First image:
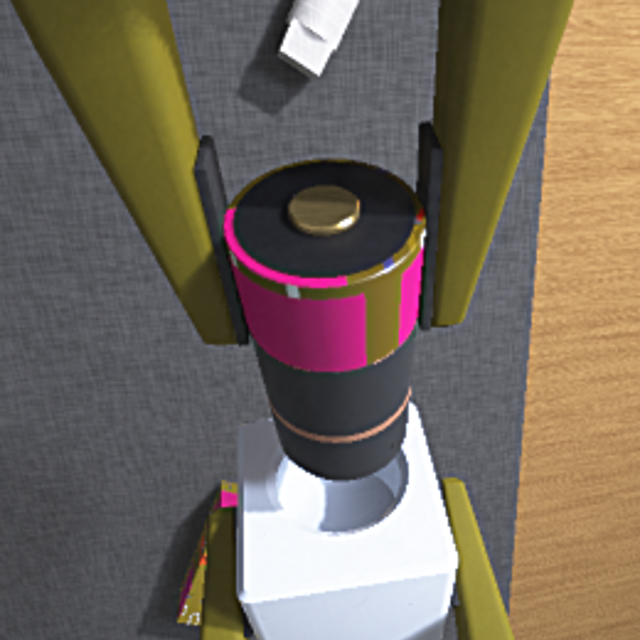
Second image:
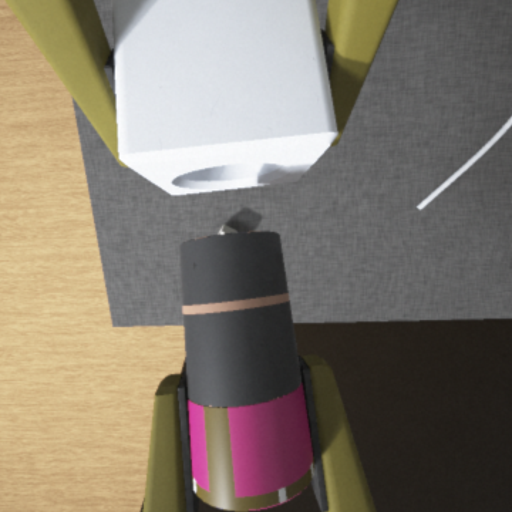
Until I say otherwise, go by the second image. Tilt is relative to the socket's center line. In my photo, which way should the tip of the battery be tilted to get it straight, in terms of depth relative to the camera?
Toward the camera

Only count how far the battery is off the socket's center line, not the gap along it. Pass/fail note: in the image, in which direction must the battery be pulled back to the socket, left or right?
Right

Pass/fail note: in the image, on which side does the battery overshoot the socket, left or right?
Left
